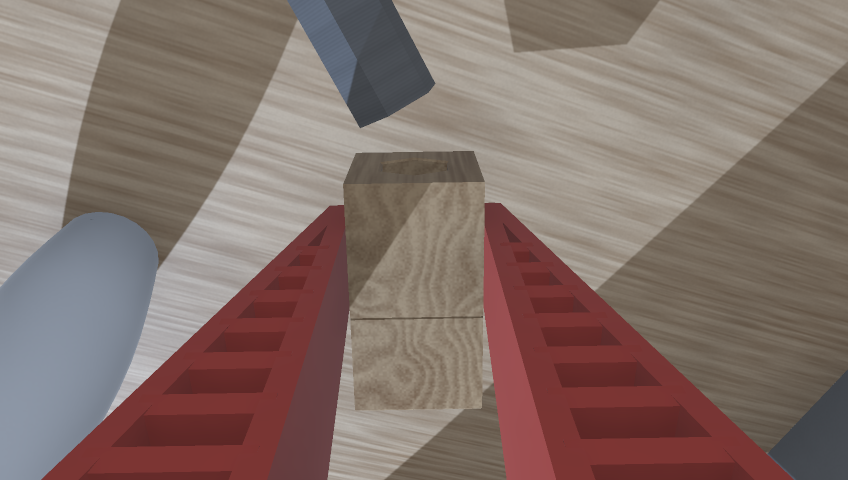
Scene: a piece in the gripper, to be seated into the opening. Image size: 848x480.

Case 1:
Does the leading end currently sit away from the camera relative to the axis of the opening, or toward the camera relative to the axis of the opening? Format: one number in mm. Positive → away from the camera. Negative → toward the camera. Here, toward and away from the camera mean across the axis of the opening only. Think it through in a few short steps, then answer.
Leading end at (398, 105), opening at (414, 166)
Gap along the axis ≈ 14.9 mm
Pushed straight in, it lands at (400, 191)
Its miss has a component of 24.9 px toward the camera
Scale that way ≈ 1.26 px/mm
Offset = 24.9 / 1.26 = 19.8 mm
Answer: -19.8
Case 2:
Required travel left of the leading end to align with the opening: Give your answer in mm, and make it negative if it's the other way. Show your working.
Leading end at (398, 105), opening at (414, 166)
Gap along the axis ≈ 14.9 mm
Pushed straight in, it lands at (400, 191)
Its miss has a component of 14.5 px left
Scale that way ≈ 5.31 px/mm
Offset = 14.5 / 5.31 = 2.7 mm
Answer: -2.7
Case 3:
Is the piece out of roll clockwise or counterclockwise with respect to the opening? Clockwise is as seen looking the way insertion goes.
Clockwise
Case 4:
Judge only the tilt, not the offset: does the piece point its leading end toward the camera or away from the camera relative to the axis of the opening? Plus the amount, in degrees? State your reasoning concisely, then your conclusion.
If it were straight, the piece would be seen about 82° from end-on
It's seen about 84° from end-on
Its back end leans 84 - 82 = 2° away from the camera, so its leading end points toward the camera
Answer: Toward, 2°
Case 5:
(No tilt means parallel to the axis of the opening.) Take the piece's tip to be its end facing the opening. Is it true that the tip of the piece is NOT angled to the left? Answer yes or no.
yes
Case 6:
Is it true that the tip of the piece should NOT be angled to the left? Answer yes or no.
no
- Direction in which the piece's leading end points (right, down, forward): [0.48, 0.84, 0.28]
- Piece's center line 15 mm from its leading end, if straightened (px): (395, 12)
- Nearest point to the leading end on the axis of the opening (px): (412, 91)
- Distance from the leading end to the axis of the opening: 20.0 mm
